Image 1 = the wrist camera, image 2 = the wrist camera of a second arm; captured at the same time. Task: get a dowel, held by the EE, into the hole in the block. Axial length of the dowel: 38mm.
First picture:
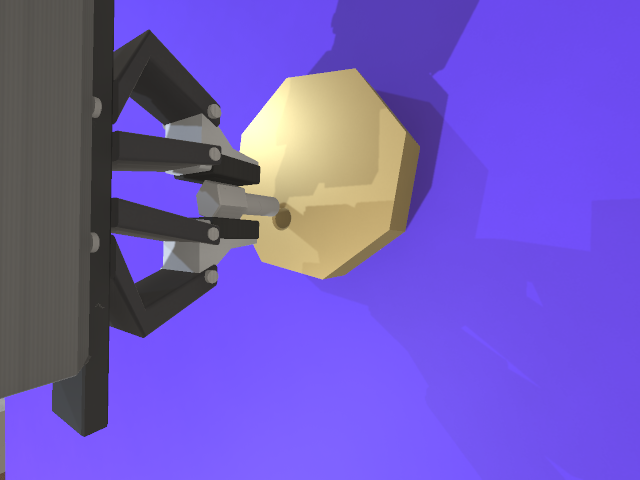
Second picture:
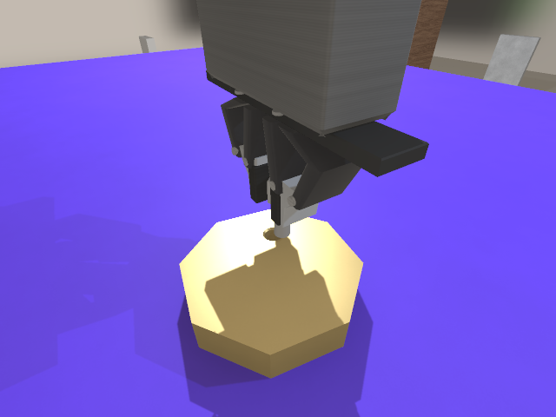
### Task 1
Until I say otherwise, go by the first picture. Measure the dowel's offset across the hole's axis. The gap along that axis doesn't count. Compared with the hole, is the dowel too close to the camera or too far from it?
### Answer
Too far
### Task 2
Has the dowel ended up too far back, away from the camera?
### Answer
Yes
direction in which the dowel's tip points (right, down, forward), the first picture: [0.53, -0.02, 0.85]
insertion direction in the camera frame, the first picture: [0.53, 0.00, 0.85]
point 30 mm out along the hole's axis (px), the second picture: (272,193)
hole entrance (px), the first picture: (281,218)
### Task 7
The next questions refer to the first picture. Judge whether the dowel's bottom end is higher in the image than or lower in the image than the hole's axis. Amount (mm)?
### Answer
5 mm higher
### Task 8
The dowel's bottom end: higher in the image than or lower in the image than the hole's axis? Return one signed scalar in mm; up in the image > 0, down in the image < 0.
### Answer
5
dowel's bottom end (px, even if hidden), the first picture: (272,206)
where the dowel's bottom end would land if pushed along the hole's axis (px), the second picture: (282,237)
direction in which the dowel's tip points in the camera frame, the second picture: [0.01, 0.82, 0.57]
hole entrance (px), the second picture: (273,233)
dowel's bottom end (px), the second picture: (282,233)
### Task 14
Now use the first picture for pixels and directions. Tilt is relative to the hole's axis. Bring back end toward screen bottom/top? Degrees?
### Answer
Toward screen top, 2°
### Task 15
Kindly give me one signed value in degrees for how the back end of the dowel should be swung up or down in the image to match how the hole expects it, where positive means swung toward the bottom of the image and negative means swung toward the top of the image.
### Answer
-2°
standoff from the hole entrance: 3 mm
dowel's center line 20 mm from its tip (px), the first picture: (242,203)
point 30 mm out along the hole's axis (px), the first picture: (234,213)
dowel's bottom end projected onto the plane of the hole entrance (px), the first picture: (276,207)
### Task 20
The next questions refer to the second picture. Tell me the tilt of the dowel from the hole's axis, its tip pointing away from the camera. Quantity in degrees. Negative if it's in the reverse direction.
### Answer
-2
